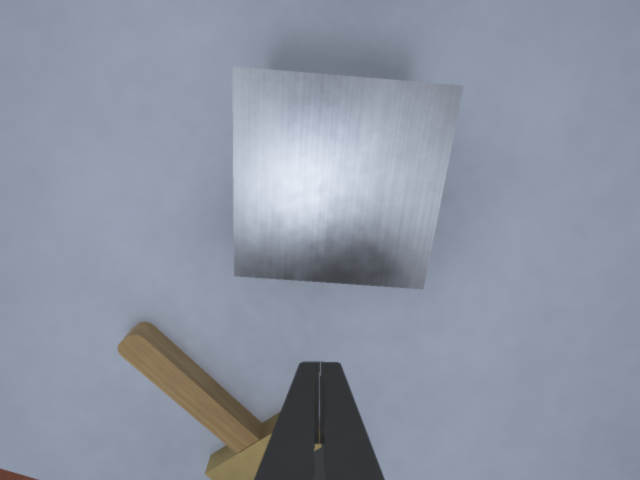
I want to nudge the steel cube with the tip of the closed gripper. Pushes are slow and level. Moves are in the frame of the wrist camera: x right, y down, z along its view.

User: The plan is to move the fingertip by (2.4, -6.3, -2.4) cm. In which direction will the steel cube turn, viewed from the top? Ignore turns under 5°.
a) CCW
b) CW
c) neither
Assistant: a

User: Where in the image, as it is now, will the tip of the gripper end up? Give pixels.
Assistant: (392, 198)

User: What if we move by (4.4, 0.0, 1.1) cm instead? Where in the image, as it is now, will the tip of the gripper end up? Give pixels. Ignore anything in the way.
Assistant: (425, 356)

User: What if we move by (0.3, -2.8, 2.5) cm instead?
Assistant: (326, 285)
